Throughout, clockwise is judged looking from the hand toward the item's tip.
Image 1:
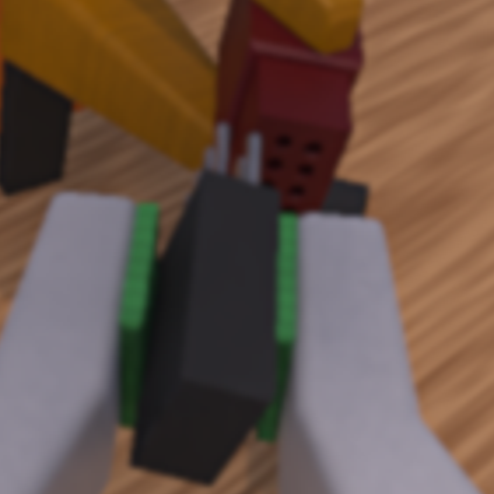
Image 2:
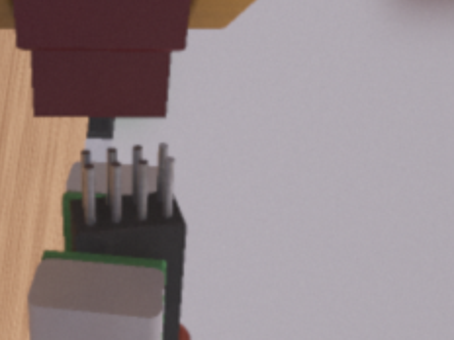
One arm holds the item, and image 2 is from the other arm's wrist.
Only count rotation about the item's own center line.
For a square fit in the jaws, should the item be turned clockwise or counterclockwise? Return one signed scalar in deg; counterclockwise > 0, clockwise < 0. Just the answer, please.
17

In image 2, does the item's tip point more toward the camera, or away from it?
toward
